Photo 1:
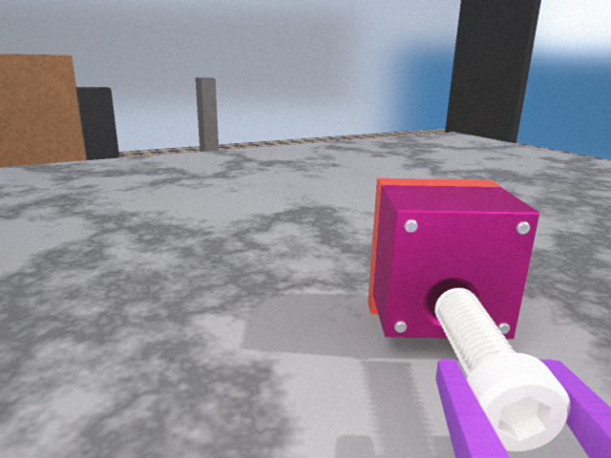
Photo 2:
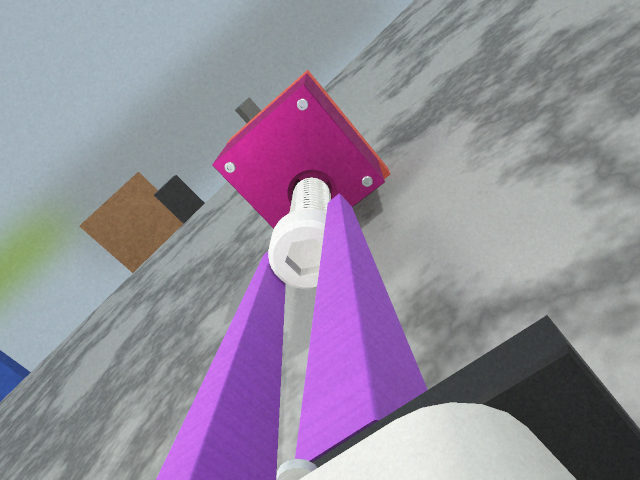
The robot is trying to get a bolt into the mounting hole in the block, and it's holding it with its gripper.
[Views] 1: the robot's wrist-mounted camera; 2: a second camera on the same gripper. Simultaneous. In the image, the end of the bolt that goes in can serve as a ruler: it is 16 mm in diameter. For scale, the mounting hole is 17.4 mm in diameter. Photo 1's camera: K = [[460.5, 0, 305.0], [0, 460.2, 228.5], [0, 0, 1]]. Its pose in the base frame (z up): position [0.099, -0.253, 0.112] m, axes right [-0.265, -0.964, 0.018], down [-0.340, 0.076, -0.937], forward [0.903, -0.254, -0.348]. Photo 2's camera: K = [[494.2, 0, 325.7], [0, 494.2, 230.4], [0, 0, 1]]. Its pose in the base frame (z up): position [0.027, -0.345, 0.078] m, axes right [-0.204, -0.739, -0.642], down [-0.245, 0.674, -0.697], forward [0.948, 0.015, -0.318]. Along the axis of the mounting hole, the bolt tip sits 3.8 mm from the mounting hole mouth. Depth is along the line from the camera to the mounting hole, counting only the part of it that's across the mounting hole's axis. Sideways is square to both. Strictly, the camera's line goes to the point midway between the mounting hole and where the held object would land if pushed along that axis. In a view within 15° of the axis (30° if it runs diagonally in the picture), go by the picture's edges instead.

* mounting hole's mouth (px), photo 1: (451, 302)
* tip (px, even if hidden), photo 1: (455, 306)
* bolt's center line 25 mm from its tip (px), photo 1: (479, 345)
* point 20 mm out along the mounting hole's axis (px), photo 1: (468, 332)
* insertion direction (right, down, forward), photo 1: [0.00, -0.35, 0.94]
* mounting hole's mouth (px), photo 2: (312, 193)
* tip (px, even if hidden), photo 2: (311, 194)
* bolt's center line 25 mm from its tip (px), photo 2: (310, 218)
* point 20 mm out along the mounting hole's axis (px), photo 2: (311, 211)
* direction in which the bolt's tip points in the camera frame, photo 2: [0.00, -0.41, 0.91]
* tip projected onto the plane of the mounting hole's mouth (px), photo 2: (312, 191)
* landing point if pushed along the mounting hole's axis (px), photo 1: (452, 301)
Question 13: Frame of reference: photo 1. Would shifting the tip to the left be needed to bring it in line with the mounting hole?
yes
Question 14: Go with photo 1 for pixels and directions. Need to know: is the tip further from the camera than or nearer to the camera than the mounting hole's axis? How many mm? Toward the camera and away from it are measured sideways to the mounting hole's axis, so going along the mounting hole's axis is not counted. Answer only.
nearer, 0.4 mm
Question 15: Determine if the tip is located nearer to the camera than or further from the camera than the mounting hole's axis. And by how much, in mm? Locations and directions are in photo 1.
nearer, 0.4 mm
